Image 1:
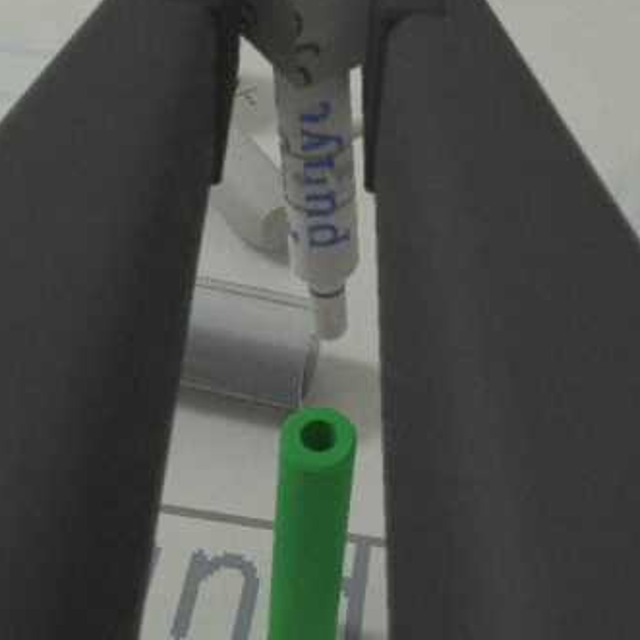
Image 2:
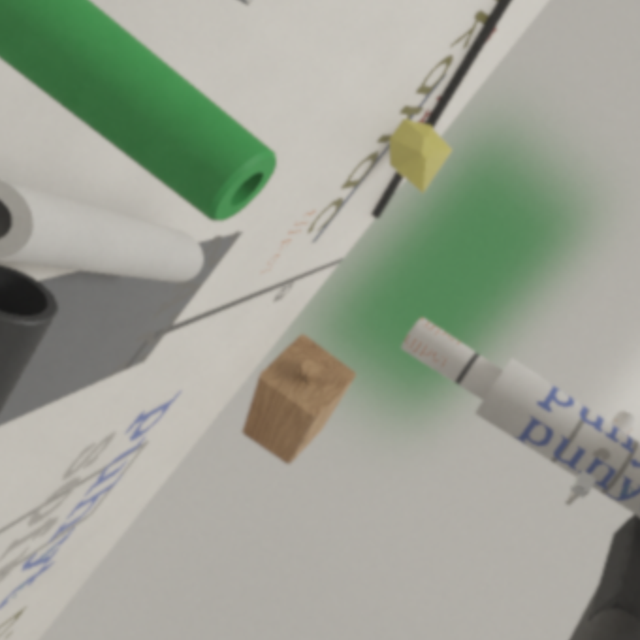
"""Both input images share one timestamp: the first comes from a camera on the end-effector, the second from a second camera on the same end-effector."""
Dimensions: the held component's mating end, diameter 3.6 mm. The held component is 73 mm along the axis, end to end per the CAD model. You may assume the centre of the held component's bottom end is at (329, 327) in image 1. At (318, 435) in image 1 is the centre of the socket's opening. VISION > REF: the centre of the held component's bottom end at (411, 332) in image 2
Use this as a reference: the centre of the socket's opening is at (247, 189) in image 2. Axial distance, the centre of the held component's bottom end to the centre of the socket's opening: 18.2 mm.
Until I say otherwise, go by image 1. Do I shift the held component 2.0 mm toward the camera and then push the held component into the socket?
Not yet. That move goes the wrong way. Swing the held component's rear end 7° right, pivoting on its tip. Move the held component 2.0 mm away from the camera. Then slide it straight in.
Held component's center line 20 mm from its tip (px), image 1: (318, 167)
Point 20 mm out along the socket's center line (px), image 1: (330, 299)
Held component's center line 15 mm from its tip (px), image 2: (547, 420)
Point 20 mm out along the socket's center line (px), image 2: (434, 338)
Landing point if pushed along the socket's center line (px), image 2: (234, 193)
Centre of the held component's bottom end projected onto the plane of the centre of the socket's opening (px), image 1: (318, 451)
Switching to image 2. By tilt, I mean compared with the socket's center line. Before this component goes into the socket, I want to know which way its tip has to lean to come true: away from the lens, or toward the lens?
Toward the lens
